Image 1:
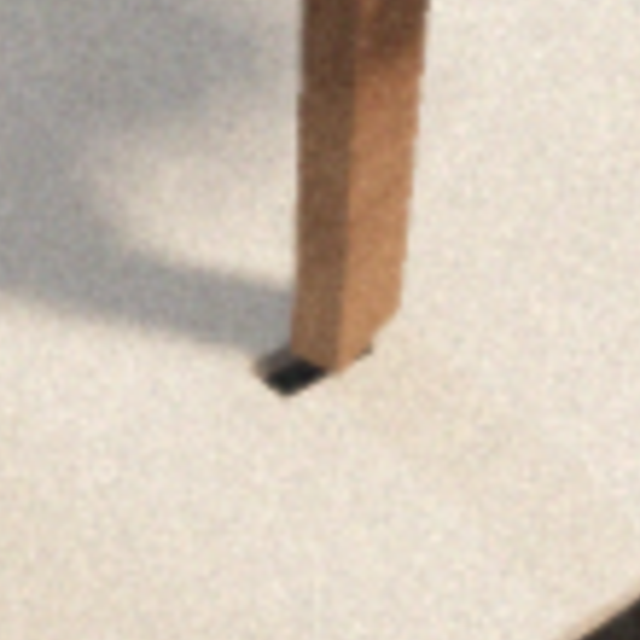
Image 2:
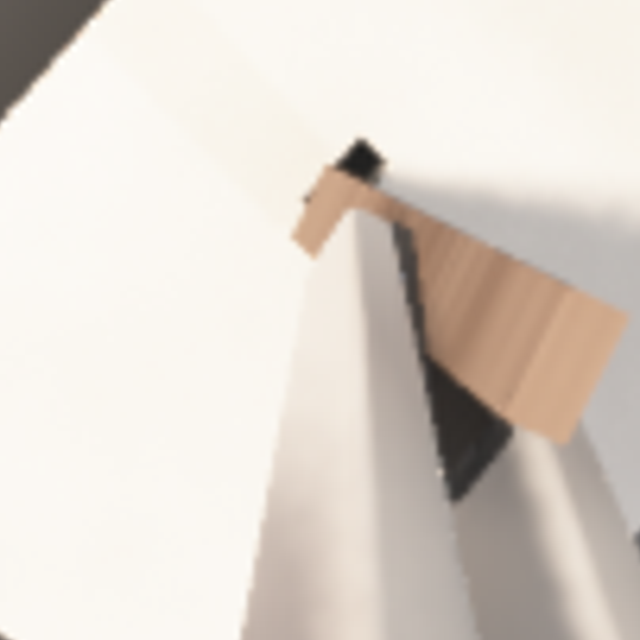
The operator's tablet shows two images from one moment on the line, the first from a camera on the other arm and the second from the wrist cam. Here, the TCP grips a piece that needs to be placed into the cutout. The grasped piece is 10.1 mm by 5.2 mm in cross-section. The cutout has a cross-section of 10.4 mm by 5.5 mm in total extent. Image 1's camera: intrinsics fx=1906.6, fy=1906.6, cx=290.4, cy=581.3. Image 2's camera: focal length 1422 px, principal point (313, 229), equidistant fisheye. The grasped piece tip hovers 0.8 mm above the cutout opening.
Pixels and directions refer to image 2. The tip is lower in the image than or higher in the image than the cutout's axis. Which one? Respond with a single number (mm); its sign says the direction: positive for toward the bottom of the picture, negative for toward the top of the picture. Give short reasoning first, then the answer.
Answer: Tip at (326, 210), cutout at (348, 181)
Gap along the axis ≈ 0.8 mm
Pushed straight in, it lands at (324, 208)
Its miss has a component of 25.7 px toward the bottom of the picture
Scale that way ≈ 8.03 px/mm
Offset = 25.7 / 8.03 = 3.2 mm
Answer: 3.2

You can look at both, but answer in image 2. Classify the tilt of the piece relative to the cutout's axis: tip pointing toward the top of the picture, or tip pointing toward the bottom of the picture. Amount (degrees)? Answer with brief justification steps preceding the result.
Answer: Tip at (326, 210)
50 mm back along its center line: (448, 289)
If it were straight, that would be at (447, 354)
The difference has a component of 64.0 px toward the top of the picture
At about 10.84 px/mm, that's 64.0 / 10.84 = 5.9 mm
Its rear end leans asin(5.9 / 50) = 7° that way, so its tip points toward the bottom of the picture
Answer: Down, 7°

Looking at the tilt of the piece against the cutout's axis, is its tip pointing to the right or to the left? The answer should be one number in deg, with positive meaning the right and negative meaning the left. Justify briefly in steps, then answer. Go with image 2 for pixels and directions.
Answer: Tip at (326, 210)
50 mm back along its center line: (448, 289)
If it were straight, that would be at (447, 354)
The difference has a component of 0.1 px to the right
At about 11.01 px/mm, that's 0.1 / 11.01 = 0.0 mm
Its rear end leans asin(0.0 / 50) = 0° that way
Answer: 0

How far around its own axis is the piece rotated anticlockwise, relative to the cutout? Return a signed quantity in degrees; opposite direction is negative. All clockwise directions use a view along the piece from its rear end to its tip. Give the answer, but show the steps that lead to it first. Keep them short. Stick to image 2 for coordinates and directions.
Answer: Across its tip, its midline runs from (307, 248) to (344, 172)
Matched to the cutout, that would run from (298, 242) to (353, 178)
So it's rolled about 15° anticlockwise
Answer: 15

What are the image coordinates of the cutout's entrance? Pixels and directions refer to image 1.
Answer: (309, 356)

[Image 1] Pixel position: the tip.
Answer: (346, 328)

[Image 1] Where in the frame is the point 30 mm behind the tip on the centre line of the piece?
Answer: (363, 52)

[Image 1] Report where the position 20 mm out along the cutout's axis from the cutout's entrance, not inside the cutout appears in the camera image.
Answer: (319, 164)

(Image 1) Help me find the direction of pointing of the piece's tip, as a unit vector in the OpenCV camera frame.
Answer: [-0.02, 0.58, 0.81]

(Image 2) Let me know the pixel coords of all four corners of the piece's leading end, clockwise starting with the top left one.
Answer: (325, 163), (363, 181), (326, 257), (288, 239)

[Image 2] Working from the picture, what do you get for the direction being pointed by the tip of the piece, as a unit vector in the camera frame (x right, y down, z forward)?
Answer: [-0.20, -0.15, 0.97]

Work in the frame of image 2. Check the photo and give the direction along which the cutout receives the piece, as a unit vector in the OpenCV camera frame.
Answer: [-0.20, -0.27, 0.94]

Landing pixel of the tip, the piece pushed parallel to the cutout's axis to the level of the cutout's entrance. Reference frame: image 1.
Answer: (346, 335)
